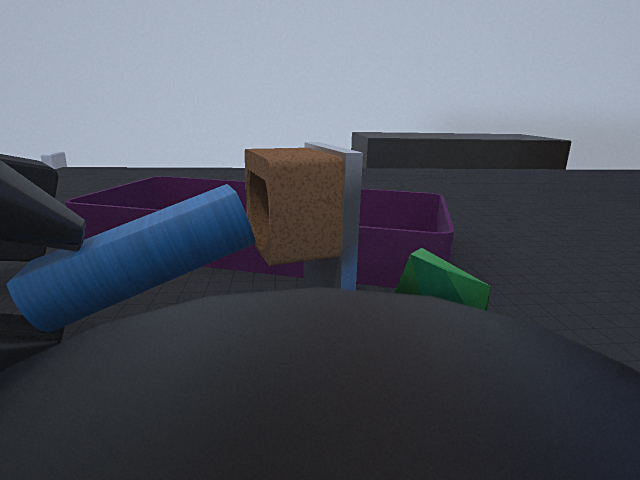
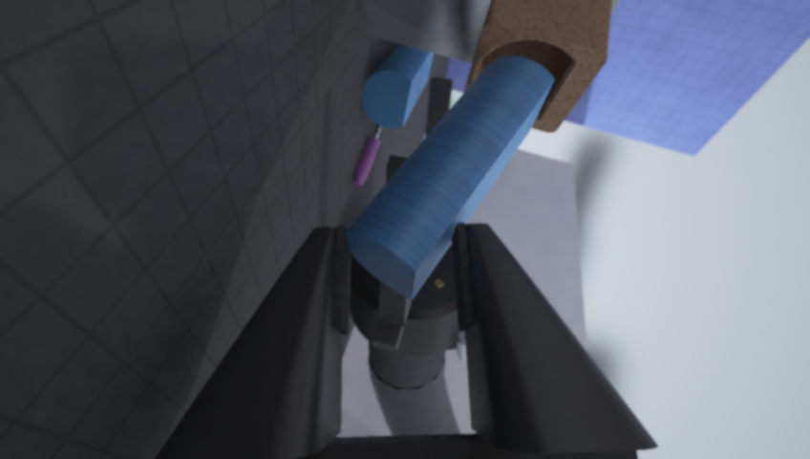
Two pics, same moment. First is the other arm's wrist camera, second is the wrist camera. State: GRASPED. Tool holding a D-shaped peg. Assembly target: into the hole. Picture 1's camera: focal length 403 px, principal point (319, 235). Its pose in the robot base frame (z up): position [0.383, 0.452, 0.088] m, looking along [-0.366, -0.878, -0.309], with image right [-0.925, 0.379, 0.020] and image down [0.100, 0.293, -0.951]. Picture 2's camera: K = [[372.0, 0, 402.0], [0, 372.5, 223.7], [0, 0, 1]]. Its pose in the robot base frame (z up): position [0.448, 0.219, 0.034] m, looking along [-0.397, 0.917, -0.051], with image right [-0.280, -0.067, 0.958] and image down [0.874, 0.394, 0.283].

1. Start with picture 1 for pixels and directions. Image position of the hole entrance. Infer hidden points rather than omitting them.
(256, 203)

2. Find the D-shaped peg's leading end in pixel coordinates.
(239, 208)

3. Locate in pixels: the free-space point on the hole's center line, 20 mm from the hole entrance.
(200, 208)

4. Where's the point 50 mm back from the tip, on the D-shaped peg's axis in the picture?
(100, 265)

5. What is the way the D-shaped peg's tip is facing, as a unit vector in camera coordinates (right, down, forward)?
[0.89, -0.40, 0.23]

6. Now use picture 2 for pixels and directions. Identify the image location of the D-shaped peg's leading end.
(518, 97)

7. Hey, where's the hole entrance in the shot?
(524, 85)

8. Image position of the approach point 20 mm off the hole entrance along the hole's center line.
(514, 132)

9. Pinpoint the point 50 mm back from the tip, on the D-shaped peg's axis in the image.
(433, 208)

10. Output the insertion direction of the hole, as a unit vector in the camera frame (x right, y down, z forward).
[0.28, -0.87, 0.40]

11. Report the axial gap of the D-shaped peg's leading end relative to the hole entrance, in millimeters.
6.2 mm

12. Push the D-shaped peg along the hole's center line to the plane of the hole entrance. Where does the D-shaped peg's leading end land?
(521, 83)

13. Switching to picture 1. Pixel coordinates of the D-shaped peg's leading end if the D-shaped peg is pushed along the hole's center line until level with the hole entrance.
(256, 206)

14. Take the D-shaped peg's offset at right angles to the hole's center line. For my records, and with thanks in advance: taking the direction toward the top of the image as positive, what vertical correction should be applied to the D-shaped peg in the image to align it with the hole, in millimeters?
+1.1 mm

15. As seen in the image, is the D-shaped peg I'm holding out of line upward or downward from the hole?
downward

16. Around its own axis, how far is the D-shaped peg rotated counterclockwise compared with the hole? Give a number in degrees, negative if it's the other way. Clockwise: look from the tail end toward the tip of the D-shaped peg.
4.1

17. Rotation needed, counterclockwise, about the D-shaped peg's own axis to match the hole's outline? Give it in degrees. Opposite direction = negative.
-4.1

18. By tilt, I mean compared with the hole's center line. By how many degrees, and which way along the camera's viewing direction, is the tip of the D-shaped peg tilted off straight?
5.8° toward the camera

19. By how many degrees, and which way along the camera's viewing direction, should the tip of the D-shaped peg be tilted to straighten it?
5.8° away from the camera

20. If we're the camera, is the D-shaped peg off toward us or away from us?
away from us

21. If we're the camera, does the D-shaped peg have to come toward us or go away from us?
toward us

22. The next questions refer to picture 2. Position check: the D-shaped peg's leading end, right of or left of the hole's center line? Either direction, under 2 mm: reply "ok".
ok
